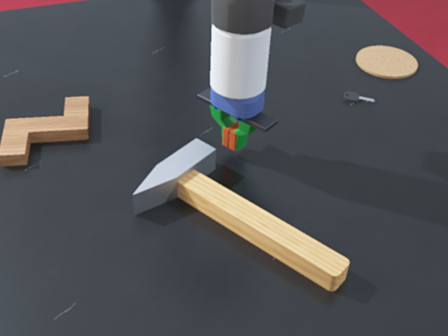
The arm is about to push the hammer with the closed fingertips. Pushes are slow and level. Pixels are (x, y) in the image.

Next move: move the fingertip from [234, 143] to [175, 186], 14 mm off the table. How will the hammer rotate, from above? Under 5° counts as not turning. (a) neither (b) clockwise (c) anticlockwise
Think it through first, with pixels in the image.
In the image, it goes mostly left.
The center of mass is at [186, 178].
The push's line passes through the center of mass.
Pushing left, through the center of mass, slides it with almost no turn.
Answer: a
